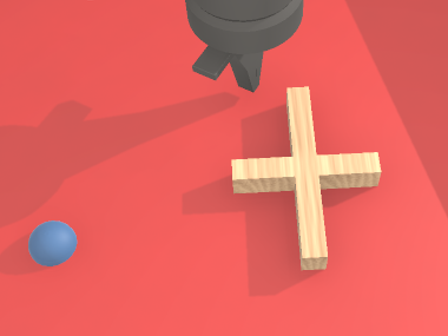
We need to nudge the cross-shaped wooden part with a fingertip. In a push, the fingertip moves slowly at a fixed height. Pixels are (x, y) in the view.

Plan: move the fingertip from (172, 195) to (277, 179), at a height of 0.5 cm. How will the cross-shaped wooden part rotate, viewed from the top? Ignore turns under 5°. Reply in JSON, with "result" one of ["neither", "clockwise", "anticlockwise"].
{"result": "neither"}
